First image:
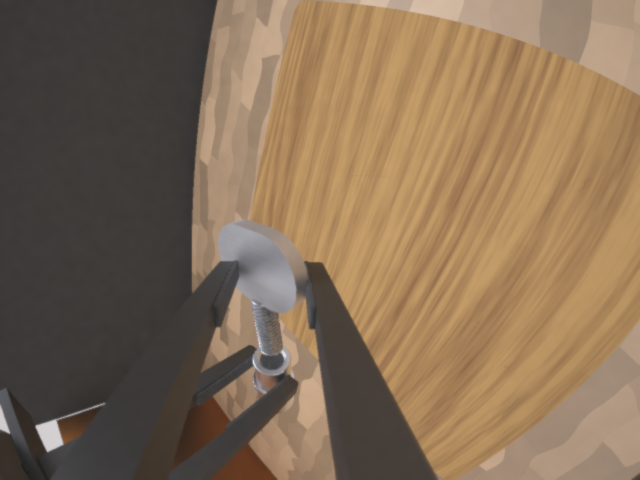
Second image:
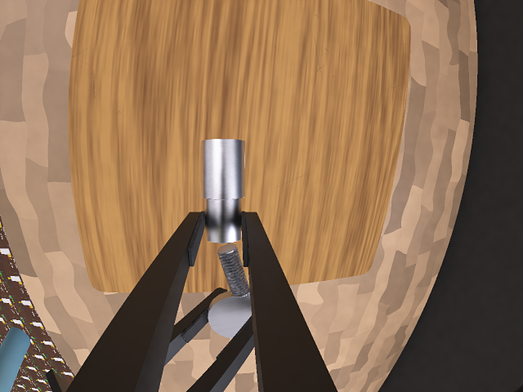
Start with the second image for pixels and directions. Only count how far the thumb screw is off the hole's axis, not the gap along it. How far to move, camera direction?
1 mm toward the camera.

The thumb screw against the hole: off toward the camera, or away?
away

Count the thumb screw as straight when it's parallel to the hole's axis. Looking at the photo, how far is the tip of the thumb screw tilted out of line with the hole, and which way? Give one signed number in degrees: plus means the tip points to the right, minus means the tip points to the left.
-14°

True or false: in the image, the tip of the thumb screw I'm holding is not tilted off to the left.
False

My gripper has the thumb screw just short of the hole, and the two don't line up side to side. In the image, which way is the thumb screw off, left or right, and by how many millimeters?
Right, 1 mm

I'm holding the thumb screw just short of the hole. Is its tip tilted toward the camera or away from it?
Toward the camera.

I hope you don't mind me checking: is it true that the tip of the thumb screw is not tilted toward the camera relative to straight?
No
